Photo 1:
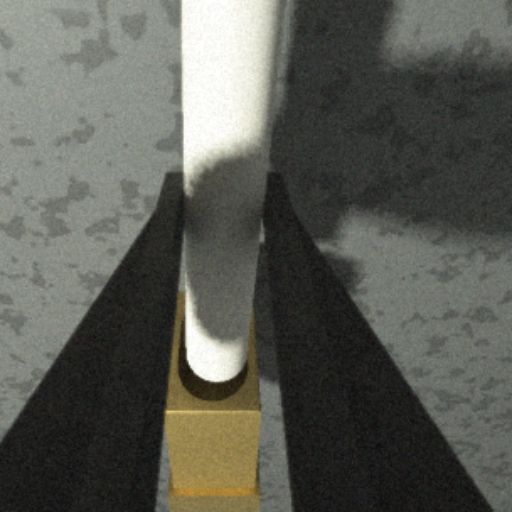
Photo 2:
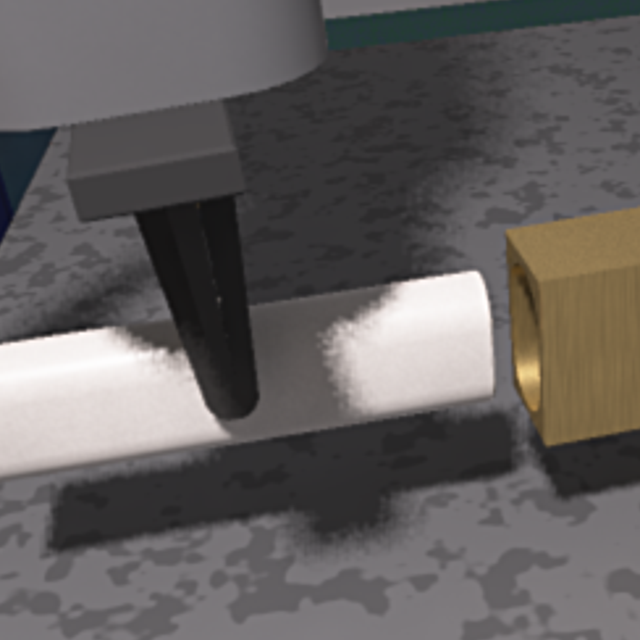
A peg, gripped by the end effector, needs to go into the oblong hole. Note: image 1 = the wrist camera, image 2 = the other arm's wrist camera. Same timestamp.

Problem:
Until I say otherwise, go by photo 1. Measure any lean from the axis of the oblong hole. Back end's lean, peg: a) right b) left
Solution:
a
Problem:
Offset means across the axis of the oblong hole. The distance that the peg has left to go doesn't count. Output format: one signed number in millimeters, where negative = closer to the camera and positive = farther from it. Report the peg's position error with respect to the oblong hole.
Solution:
-1.4
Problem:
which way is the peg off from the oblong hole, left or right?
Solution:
right
